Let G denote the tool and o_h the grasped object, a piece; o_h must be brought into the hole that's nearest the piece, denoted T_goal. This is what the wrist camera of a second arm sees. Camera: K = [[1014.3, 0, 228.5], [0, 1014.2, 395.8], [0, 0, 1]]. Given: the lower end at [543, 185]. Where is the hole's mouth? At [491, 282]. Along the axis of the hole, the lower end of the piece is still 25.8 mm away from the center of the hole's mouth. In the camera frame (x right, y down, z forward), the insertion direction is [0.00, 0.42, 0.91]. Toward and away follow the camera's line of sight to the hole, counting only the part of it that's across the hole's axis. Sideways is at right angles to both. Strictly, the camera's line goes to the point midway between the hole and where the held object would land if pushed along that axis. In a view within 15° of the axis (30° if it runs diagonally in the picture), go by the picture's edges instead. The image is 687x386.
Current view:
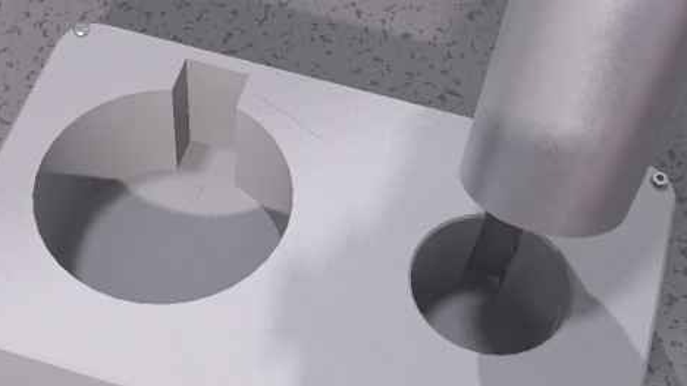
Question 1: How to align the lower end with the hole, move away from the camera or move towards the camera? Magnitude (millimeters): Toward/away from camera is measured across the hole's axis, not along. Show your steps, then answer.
Lower end at [543, 185], hole at [491, 282]
Gap along the axis ≈ 25.8 mm
Pushed straight in, it lands at [512, 251]
Its miss has a component of 37.4 px away from the camera
Scale that way ≈ 3.52 px/mm
Offset = 37.4 / 3.52 = 10.6 mm
=> towards, 10.6 mm
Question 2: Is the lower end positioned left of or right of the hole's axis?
right
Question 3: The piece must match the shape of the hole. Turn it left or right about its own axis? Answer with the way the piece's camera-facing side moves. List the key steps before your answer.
Across its lower end, its midline runs from [459, 175] to [626, 195]
Matched to the hole, that would run from [460, 164] to [628, 206]
So it's rolled about 13° right
=> left
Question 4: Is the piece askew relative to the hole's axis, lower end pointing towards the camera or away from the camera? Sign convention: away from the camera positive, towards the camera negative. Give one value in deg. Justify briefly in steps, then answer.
If it were straight, the piece would be seen about 40° from end-on
It's seen about 60° from end-on
Its rear end leans 60 - 40 = 20° away from the camera, so its lower end points towards the camera
=> -20
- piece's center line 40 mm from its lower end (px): [610, 7]
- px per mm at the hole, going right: 4.3
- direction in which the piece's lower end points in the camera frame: [-0.09, 0.69, 0.71]
